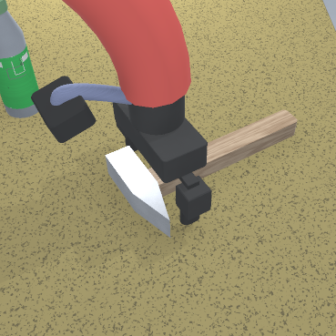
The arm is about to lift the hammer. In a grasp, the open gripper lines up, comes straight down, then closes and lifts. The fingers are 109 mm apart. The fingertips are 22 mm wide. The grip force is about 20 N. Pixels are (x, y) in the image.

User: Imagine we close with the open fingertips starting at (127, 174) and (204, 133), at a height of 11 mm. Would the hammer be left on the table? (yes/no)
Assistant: yes
